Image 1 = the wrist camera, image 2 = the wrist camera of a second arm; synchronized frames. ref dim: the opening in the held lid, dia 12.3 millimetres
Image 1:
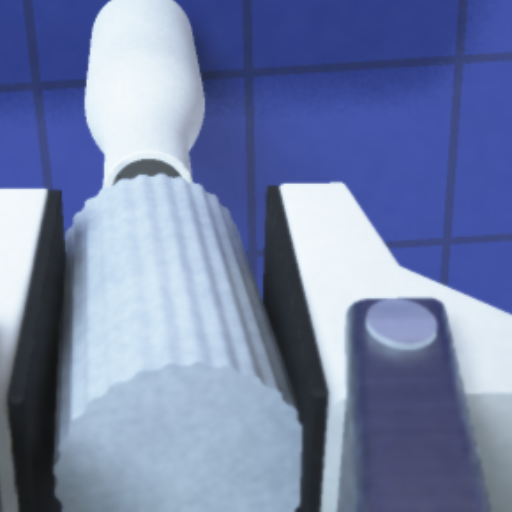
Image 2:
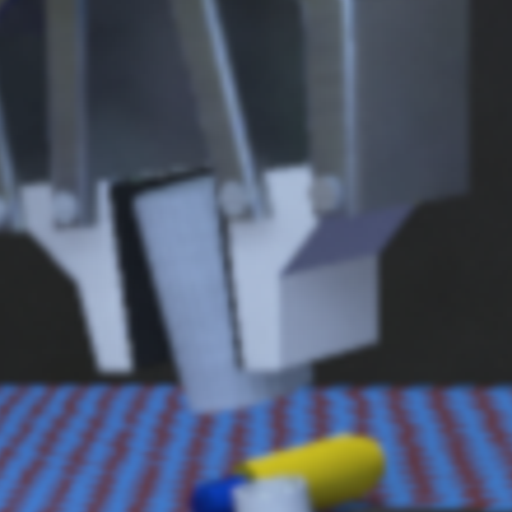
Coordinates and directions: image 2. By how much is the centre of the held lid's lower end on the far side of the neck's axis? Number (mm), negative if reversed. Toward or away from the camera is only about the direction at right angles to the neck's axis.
-0.2
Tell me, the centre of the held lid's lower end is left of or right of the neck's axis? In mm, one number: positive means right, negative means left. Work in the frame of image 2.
-0.3
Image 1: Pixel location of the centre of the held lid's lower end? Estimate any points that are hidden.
(152, 256)
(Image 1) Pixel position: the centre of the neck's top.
(148, 191)
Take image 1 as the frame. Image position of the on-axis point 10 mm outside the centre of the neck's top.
(150, 238)
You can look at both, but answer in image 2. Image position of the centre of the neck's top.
(269, 485)
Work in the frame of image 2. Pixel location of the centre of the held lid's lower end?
(251, 393)
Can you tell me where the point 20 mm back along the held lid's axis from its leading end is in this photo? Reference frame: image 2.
(216, 258)
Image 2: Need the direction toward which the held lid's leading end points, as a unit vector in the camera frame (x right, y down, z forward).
[0.21, 0.95, 0.21]
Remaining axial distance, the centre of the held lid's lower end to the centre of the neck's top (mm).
13.8 mm
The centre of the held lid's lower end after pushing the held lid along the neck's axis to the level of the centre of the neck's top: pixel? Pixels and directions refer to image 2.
(267, 486)
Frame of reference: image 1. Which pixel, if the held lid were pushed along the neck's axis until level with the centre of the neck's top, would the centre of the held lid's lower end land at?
(149, 189)
